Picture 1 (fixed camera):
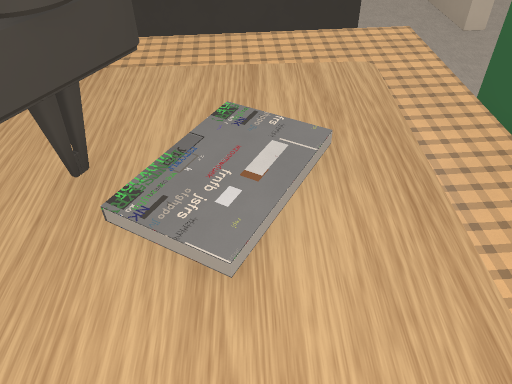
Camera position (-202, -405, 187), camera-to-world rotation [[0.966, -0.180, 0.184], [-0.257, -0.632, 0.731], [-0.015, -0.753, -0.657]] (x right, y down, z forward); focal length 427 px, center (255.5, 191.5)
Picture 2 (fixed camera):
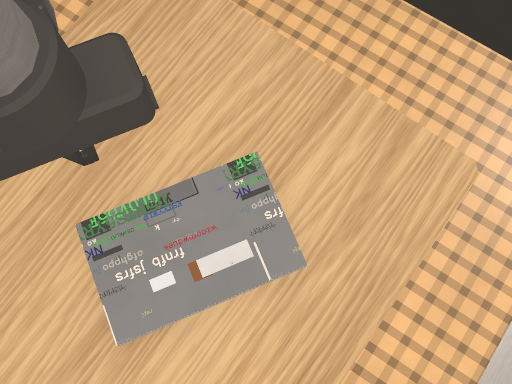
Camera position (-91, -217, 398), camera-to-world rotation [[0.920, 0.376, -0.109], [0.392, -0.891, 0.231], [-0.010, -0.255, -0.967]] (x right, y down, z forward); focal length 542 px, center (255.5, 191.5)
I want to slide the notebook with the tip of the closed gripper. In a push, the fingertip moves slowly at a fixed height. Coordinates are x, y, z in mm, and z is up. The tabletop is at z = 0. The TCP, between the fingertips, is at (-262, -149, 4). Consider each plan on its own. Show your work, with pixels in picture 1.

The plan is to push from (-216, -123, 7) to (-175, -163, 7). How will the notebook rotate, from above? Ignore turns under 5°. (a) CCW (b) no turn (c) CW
Center of mass: (228, 171)
Path: (145, 138) to (207, 160)
Looking along the push, its line passes 3 mm left of the center of mass.
That leaves almost no lever to turn it.
Answer: b

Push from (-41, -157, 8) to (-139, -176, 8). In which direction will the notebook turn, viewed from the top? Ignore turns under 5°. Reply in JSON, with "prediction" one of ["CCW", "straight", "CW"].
Center of mass: (228, 171)
Path: (378, 124) to (262, 160)
Looking along the push, its line passes 2 mm left of the center of mass.
The fingertip meets that side 55° from head-on, so it slides along it, and the force ends up right of the center of mass.
That turns it counterclockwise.
Answer: {"prediction": "CCW"}

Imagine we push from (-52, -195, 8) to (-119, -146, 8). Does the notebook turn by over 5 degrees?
Center of mass: (228, 171)
Path: (390, 156) to (276, 133)
Looking along the push, its line passes 53 mm right of the center of mass.
Pushing on the right turns it counterclockwise.
Answer: Yes

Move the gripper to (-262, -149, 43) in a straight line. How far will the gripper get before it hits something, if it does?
Path of the gripper's tip: (80, 172) to (63, 124)
Height above the table: 4 mm to 43 mm
Nothing is in the way.
Answer: All the way

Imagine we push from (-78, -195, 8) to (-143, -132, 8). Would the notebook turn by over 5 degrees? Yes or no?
Center of mass: (228, 171)
Path: (355, 162) to (241, 128)
Looking along the push, its line passes 48 mm right of the center of mass.
Pushing on the right turns it counterclockwise.
Answer: Yes

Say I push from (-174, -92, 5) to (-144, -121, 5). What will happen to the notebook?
Center of mass: (228, 171)
Path: (194, 112) to (237, 124)
Looking along the push, its line passes 55 mm left of the center of mass.
Pushing on the left turns it clockwise.
Answer: It slides, and turns clockwise by about 10° (seen from above).

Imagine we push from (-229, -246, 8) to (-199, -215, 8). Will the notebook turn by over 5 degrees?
Center of mass: (228, 171)
Path: (135, 264) to (183, 215)
The line of the push goes through the center of mass.
That leaves almost no lever to turn it.
Answer: No

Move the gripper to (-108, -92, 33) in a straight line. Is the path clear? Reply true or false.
Path of the gripper's tip: (80, 172) to (270, 69)
Height above the table: 4 mm to 33 mm
Nothing is in the way.
Answer: true
